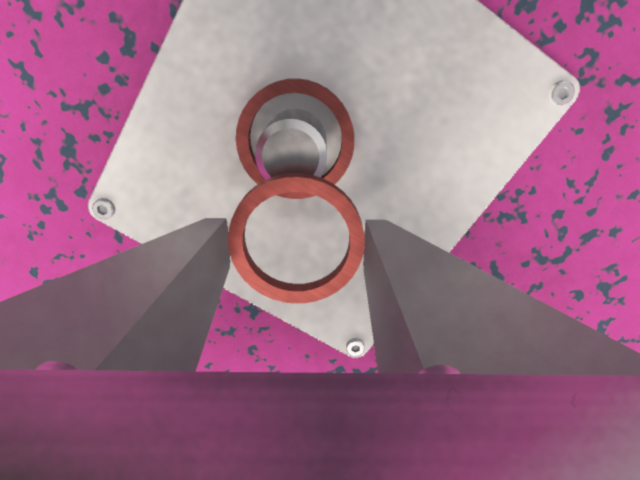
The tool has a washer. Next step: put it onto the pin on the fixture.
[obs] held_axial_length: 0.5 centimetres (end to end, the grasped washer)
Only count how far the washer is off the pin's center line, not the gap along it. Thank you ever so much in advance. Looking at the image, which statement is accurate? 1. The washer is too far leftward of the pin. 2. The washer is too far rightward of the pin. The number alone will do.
2
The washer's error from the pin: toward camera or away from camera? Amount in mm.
Away from camera, 20.4 mm.
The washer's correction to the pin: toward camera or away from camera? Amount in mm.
Toward camera, 20.4 mm.
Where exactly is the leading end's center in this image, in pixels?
(297, 237)
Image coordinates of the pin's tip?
(290, 157)
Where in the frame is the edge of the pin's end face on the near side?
(295, 128)
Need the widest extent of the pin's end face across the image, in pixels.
58 px
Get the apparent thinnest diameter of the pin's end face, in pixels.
56 px
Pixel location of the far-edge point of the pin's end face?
(285, 184)
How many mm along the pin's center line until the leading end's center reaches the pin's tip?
Unclear from nearly end-on: probably 0 to 11 mm. A look from the side would help.
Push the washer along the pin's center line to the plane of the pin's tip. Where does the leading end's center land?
(297, 233)
